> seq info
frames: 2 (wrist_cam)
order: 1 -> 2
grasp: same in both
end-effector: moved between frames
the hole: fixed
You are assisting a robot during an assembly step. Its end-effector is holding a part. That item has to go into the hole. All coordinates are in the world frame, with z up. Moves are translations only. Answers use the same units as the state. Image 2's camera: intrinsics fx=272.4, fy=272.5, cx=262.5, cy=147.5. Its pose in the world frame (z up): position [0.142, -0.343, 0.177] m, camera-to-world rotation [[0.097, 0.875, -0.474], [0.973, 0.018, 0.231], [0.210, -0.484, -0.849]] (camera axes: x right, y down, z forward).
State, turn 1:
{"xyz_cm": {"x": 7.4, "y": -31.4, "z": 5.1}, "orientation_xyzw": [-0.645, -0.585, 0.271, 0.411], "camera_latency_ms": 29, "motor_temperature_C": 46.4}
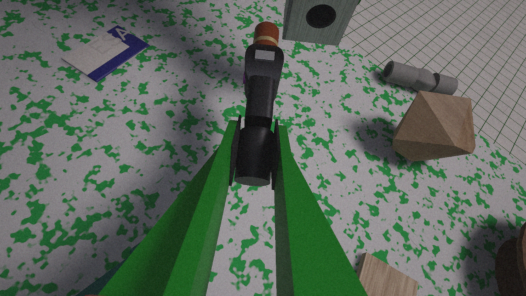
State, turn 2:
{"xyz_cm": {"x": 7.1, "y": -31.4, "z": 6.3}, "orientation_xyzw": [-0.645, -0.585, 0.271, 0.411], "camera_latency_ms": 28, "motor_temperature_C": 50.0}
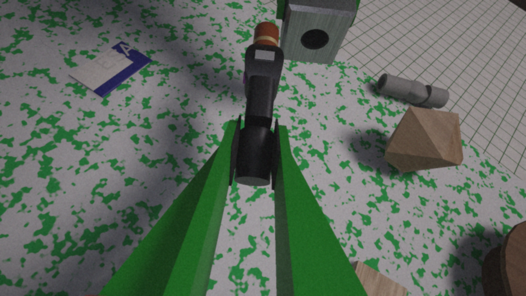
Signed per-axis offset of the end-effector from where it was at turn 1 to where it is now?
{"x": -0.3, "y": 0.0, "z": 1.2}
